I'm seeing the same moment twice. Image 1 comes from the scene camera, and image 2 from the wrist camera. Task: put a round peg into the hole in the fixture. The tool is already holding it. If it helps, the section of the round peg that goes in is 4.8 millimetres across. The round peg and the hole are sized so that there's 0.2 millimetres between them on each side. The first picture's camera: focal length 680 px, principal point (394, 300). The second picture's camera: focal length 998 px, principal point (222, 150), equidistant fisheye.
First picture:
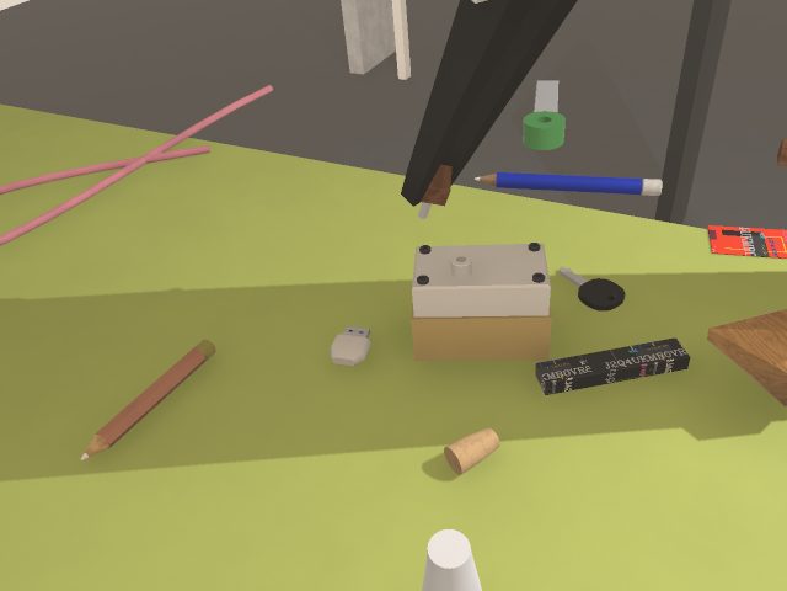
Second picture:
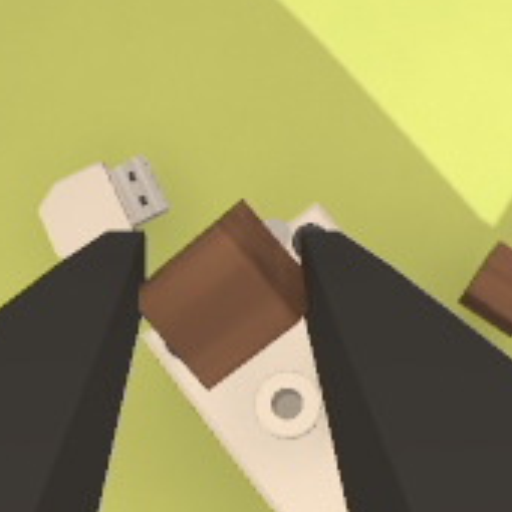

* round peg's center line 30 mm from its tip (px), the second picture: (221, 298)
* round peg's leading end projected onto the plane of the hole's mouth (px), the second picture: (279, 259)
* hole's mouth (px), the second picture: (287, 403)
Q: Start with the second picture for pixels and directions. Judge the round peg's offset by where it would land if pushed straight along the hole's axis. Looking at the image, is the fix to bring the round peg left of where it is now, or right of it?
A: The fix is to bring it right.
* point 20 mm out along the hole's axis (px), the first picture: (460, 226)
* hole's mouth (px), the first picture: (461, 259)
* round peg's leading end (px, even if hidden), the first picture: (422, 215)
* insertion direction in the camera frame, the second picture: [0.09, 0.31, 0.95]
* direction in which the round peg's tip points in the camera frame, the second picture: [0.26, -0.17, 0.95]
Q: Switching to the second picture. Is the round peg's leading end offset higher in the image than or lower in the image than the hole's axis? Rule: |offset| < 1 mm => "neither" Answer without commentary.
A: higher
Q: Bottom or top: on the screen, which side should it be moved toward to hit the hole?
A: bottom
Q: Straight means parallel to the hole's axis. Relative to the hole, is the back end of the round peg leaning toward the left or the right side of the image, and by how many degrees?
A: Toward the left side, 10 degrees
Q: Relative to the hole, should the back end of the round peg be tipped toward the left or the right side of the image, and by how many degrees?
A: Toward the right side, 10 degrees
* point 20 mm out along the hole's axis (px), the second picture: (282, 395)
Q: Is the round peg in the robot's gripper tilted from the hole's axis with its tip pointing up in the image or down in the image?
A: up
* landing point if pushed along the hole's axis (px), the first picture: (424, 245)
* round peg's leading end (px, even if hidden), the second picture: (274, 234)
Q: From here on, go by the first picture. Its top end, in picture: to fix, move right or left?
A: left
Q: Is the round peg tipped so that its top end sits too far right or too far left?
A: right
